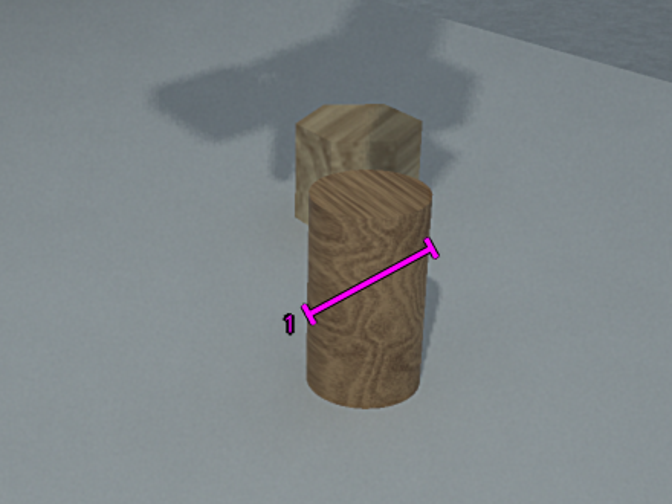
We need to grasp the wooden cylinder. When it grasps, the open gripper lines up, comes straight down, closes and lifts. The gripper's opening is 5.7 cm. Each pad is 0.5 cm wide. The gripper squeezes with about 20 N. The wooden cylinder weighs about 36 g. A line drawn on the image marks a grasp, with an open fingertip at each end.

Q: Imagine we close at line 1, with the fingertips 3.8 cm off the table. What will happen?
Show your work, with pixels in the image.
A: Open fingertips: (308, 314) and (431, 248)
Way in: clear.
The fingers overlap it by 2.4 cm from their tips.
Width at the pads: 3.3 cm
Once gripped, the pads press on it about 10° from head-on.
Weight: about 36 g
Center of mass: (366, 288), 0.6 cm horizontally from the middle of where it's gripped
The pads can hold that.
Answer: It's held firmly, and lifts cleanly.
